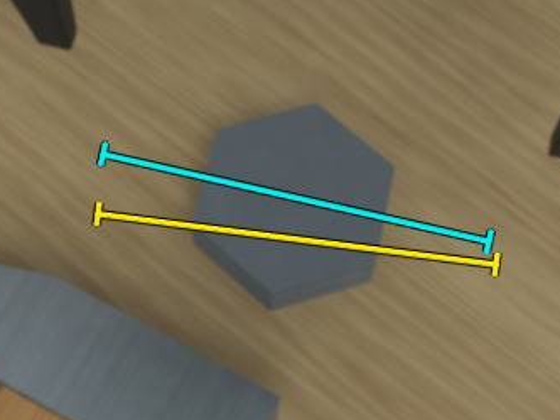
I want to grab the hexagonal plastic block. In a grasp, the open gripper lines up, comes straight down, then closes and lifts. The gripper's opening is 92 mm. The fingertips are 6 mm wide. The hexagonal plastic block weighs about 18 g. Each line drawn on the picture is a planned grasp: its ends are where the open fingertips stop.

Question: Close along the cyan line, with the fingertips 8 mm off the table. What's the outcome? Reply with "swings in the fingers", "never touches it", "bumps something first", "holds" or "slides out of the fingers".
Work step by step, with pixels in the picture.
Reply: Open fingertips: (102, 154) and (488, 241)
Way in: clear.
The fingers overlap it by 5 mm from their tips.
Width at the pads: 41 mm
Once gripped, the pads press on it head-on.
Weight: about 18 g
Center of mass: (293, 205), 2 mm horizontally from the middle of where it's gripped
The pads can hold that.
Answer: holds
